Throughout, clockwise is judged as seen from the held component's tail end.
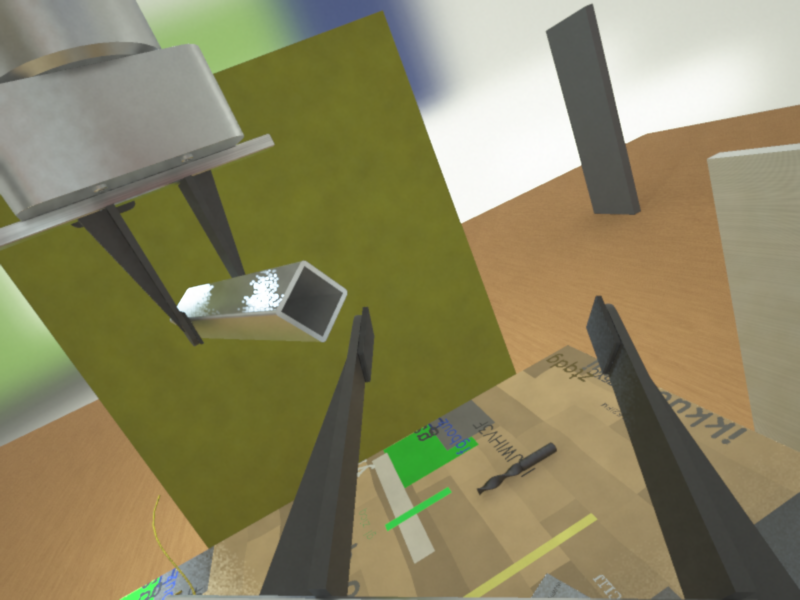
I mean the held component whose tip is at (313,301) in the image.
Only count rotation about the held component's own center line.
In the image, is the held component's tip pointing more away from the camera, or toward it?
Toward

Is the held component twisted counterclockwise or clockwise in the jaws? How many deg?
30 degrees clockwise

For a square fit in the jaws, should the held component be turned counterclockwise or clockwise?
Counterclockwise
